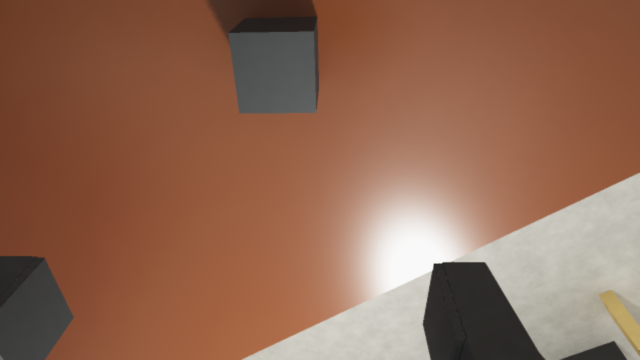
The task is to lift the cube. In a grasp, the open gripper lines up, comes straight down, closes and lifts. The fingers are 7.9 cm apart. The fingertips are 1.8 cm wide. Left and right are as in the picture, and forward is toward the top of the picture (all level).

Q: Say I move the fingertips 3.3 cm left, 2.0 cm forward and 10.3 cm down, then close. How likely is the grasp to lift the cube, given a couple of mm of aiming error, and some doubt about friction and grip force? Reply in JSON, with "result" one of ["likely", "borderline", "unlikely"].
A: {"result": "unlikely"}

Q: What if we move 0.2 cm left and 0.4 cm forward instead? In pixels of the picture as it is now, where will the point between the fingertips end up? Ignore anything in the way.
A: (228, 278)

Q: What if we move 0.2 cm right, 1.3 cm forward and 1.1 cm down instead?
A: (255, 212)

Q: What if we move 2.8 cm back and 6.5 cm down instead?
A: (282, 217)

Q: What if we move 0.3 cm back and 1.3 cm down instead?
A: (254, 257)

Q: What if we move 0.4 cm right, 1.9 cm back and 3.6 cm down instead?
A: (282, 248)

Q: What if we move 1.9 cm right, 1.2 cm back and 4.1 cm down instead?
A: (332, 222)

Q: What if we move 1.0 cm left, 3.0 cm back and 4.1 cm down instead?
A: (246, 261)
